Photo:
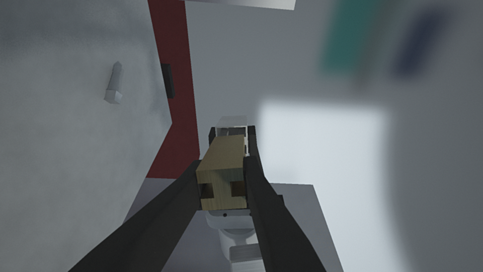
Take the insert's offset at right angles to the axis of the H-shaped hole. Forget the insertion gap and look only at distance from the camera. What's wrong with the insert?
Too far from the camera.
